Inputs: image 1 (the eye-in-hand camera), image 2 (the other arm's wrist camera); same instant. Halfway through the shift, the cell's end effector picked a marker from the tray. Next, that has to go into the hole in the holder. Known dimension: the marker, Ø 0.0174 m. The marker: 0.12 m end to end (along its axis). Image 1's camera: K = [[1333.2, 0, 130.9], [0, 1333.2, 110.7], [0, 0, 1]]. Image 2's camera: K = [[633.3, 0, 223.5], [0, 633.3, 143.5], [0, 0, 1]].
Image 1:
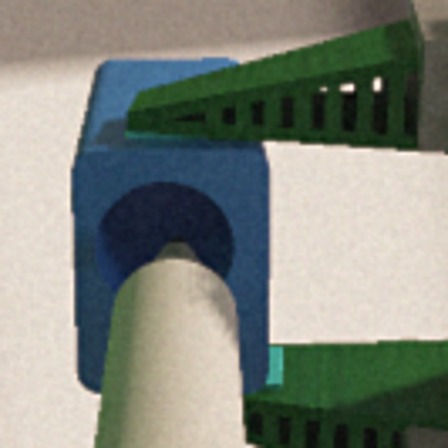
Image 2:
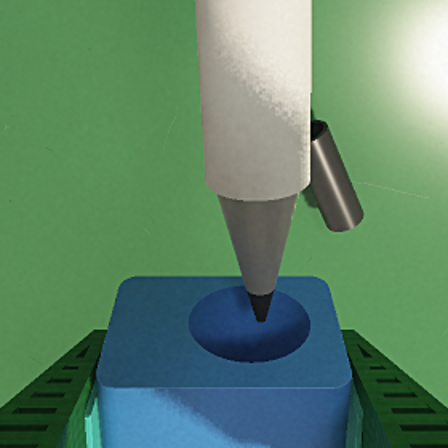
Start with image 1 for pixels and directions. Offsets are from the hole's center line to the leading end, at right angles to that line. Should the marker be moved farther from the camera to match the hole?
Yes
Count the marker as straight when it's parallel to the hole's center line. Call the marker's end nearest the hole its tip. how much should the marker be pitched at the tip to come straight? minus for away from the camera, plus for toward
-2°
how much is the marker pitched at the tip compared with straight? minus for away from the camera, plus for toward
+2°
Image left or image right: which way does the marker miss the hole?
Image right
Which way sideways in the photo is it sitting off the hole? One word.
right
